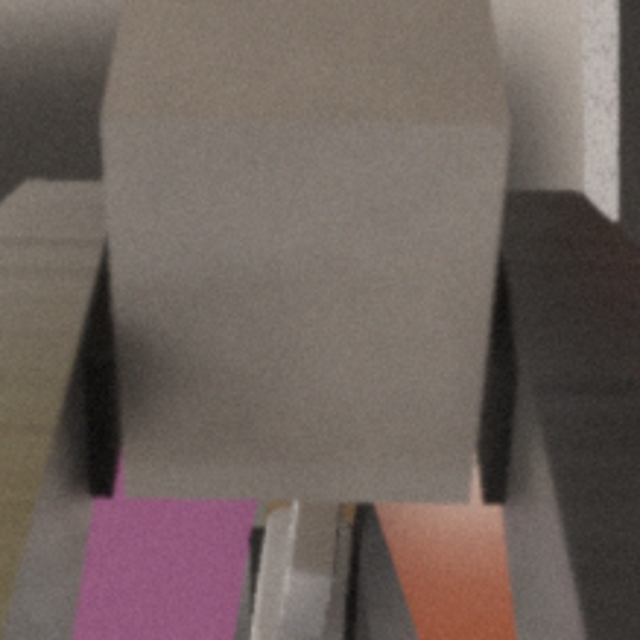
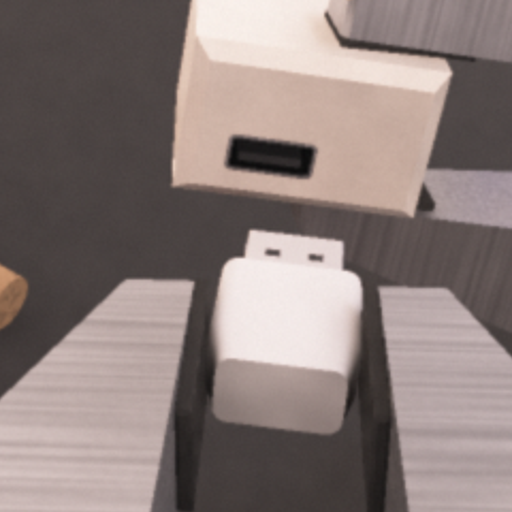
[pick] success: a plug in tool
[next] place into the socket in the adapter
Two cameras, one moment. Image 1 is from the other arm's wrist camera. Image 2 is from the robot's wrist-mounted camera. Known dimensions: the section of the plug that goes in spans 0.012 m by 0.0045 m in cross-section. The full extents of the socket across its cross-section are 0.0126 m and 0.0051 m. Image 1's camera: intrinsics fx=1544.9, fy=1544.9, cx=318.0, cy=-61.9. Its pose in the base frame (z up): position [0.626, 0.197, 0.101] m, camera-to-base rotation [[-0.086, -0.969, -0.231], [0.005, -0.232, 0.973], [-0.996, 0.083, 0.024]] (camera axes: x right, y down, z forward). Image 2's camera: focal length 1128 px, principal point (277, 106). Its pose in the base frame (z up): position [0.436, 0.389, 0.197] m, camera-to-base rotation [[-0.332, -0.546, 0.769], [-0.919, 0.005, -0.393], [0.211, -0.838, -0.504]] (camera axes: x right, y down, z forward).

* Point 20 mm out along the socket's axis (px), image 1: (341, 444)
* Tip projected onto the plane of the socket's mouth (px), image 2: (281, 145)
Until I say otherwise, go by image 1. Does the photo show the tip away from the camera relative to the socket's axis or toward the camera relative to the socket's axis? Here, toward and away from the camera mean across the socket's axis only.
Toward
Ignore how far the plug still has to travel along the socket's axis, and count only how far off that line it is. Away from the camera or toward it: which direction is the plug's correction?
Away from the camera.
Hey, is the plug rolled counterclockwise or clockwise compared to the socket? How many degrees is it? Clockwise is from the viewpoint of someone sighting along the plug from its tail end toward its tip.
Counterclockwise, 4.4 degrees
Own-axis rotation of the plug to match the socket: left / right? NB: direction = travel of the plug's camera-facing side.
Right
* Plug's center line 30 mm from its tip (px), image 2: (280, 382)
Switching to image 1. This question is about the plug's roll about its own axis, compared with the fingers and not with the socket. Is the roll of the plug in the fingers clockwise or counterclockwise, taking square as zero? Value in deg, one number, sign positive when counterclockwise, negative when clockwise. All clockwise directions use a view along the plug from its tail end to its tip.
-4.8
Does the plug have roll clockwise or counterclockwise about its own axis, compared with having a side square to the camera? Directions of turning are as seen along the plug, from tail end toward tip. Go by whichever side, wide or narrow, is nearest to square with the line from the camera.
Clockwise
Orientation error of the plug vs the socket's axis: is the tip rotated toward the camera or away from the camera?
Toward
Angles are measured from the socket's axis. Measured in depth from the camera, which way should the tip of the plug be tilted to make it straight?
Away from the camera
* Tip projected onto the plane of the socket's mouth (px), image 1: (323, 299)
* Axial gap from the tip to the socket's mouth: 29 mm
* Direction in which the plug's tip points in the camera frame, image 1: [0.10, -0.77, -0.63]
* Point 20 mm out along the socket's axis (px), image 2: (278, 226)
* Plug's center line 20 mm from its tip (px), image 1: (297, 618)
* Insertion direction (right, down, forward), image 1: [0.02, -0.85, -0.52]
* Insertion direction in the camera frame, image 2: [-0.05, -0.43, 0.90]
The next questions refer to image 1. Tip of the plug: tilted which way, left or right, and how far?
5.1° to the right
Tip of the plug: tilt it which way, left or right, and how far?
5.1° to the left
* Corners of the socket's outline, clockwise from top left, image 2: (232, 136), (314, 147), (308, 176), (227, 166)
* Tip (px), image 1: (317, 516)
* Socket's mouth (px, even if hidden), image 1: (347, 289)
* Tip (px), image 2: (294, 250)
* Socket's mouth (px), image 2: (270, 156)
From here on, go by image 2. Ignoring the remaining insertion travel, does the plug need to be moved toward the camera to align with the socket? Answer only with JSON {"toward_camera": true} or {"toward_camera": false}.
{"toward_camera": false}
